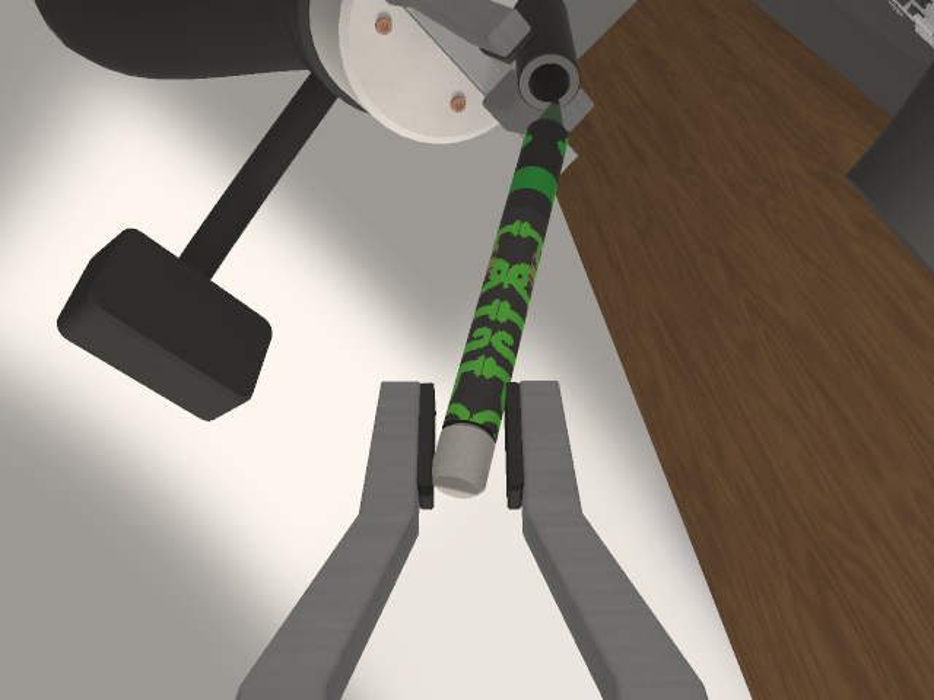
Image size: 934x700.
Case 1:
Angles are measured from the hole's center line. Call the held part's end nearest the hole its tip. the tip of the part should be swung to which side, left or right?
left
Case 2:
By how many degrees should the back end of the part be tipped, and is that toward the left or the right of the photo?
15°, toward the right.
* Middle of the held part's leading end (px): [556, 99]
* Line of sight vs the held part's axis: 38°
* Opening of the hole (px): [549, 83]
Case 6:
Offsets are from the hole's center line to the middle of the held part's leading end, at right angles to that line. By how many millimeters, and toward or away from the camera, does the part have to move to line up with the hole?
4.8 mm away from the camera.
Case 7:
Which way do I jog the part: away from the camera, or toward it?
away
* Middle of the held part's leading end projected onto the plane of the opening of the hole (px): [550, 62]
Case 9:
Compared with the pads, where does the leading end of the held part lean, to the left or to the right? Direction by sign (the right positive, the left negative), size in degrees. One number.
13
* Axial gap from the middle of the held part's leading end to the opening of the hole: 17.2 mm
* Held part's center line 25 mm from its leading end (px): [535, 178]
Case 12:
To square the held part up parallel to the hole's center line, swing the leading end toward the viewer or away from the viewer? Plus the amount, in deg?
8° away
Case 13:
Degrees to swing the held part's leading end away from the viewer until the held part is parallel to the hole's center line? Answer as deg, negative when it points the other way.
8
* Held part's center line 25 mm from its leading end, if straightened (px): [566, 162]
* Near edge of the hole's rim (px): [546, 63]
